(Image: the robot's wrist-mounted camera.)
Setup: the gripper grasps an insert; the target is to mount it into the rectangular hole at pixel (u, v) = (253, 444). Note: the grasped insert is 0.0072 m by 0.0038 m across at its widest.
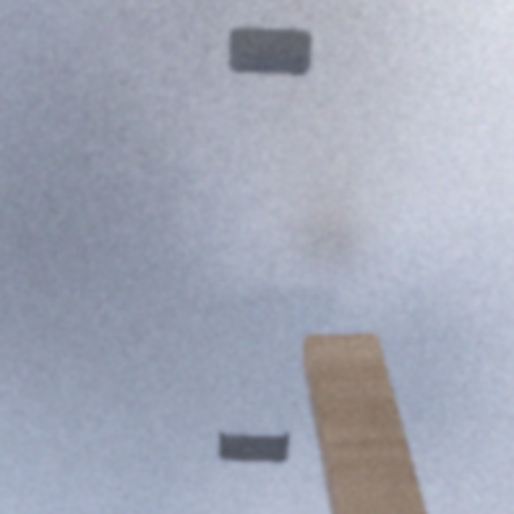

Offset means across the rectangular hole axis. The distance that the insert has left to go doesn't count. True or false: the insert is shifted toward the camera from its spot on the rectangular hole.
True

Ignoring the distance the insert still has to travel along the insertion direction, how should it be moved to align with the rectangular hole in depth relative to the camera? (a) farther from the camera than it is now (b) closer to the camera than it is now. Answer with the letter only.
a

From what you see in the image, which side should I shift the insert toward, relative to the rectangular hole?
The left

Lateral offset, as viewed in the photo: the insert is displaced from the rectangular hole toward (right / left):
Right

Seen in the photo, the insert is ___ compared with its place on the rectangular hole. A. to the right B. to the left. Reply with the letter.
A

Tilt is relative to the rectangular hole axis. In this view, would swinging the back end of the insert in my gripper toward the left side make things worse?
No

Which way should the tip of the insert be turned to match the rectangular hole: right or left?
Right
